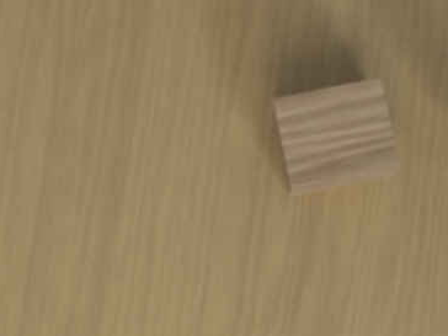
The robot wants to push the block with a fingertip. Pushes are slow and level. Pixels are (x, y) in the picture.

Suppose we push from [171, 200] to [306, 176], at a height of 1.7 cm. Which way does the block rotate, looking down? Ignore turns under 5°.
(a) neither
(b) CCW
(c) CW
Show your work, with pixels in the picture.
In the picture, it goes mostly right.
The center of mass is at [333, 138].
The push's line passes below the center of mass.
Pushing right, below the center of mass, turns it counterclockwise.
Answer: b
